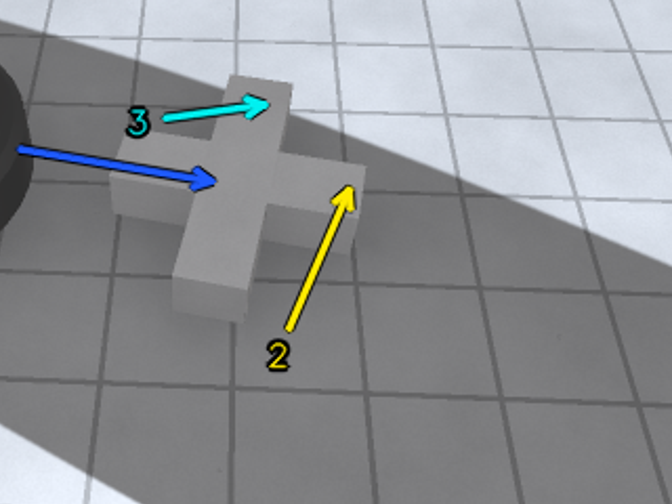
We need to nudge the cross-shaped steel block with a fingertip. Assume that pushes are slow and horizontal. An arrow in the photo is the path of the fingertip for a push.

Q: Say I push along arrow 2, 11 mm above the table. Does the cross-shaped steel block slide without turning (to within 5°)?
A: No.
